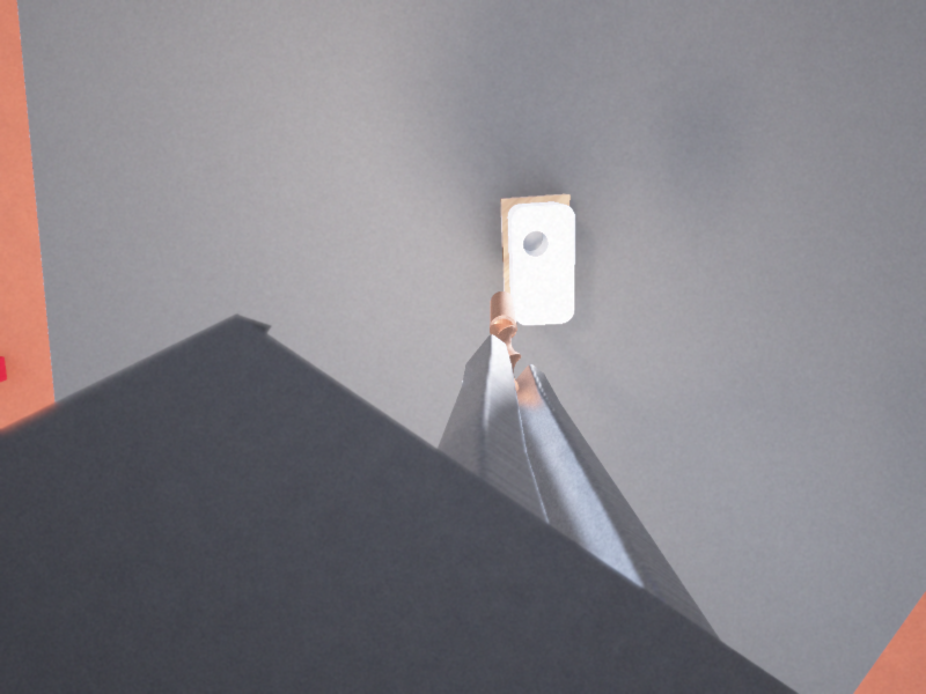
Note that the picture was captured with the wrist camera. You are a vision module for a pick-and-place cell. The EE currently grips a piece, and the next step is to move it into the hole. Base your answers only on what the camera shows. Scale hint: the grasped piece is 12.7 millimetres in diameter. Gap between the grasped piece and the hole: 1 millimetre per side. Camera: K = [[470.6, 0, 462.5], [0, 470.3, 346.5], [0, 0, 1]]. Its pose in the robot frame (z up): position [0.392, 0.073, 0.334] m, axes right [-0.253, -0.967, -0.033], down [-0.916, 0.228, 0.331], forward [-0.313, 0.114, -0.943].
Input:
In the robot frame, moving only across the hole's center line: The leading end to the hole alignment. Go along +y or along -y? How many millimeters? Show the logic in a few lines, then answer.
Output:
Move right ≈ 19.6 mm, along [-0.25, -0.97, 0.00]
Move down in the image ≈ -28.9 mm, along [-0.97, 0.25, 0.00]
y: 19.6 × -0.97 + -28.9 × 0.25 = -26.2 mm
Answer: 26.2 mm -y

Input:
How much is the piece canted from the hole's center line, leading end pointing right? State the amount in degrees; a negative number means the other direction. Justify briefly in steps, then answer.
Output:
Leading end at (501, 301)
50 mm back along its center line: (503, 332)
If it were straight, that would be at (506, 328)
The difference has a component of 3.0 px left
At about 2.2 px/mm, that's 3.0 / 2.2 = 1.4 mm
Its back end leans asin(1.4 / 50) = 2° that way, so its leading end points right
Answer: 2

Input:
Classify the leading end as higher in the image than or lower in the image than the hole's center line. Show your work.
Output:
Leading end at (501, 301), hole at (535, 243)
Gap along the axis ≈ 22.0 mm
Pushed straight in, it lands at (500, 292)
Its miss has a component of 49.2 px down in the image
Scale that way ≈ 1.7 px/mm
Offset = 49.2 / 1.7 = 28.9 mm
Answer: lower

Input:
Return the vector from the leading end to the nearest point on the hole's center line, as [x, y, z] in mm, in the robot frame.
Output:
[23.0, -26.3, 0.0]

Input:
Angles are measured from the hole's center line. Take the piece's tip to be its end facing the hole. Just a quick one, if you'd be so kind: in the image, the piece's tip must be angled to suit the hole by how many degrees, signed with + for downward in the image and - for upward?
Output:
+2°

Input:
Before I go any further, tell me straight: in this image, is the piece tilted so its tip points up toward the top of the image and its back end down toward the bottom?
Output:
Yes

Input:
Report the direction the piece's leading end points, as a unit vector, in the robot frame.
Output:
[0.03, -0.04, -1.00]
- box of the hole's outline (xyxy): [522, 230, 548, 256]
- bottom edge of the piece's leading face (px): (501, 310)
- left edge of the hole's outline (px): (522, 243)
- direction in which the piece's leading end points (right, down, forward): [0.06, -0.37, 0.93]
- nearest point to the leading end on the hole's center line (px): (540, 249)
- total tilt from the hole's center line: 3°
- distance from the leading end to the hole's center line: 35.0 mm
